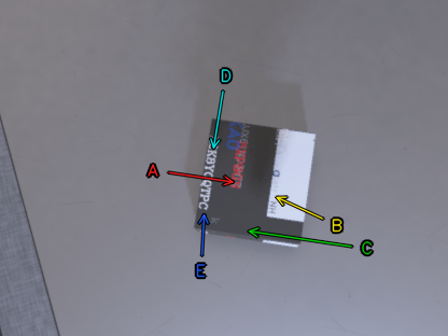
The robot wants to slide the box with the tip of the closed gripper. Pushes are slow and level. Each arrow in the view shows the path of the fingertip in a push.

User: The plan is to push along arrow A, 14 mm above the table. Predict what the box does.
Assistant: It slides along with almost no turn.
